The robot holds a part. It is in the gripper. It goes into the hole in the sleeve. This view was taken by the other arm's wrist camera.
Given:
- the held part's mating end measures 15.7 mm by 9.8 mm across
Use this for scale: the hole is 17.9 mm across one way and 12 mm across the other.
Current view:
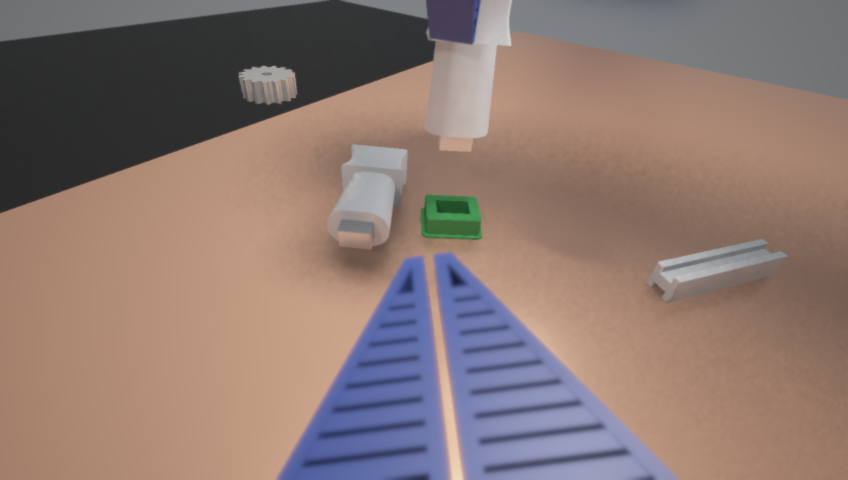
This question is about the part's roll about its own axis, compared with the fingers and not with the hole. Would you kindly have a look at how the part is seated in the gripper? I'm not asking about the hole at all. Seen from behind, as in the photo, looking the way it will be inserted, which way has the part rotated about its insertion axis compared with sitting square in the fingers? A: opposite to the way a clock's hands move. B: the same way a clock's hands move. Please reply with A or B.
A
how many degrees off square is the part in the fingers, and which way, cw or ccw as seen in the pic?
20° ccw
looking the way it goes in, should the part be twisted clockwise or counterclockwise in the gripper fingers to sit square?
clockwise
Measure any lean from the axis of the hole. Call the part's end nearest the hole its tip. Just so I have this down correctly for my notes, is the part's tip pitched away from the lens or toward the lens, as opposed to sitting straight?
Toward
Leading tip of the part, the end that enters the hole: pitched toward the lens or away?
Toward the lens
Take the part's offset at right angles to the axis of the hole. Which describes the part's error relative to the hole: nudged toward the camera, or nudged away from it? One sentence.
It's nudged away from the camera.
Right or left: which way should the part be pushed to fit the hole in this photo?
It should be pushed to the right.
